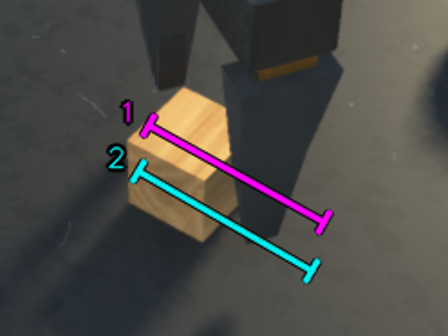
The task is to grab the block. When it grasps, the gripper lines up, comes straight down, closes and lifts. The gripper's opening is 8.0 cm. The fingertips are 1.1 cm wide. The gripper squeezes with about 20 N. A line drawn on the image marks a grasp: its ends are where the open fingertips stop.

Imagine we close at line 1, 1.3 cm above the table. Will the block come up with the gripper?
Yes
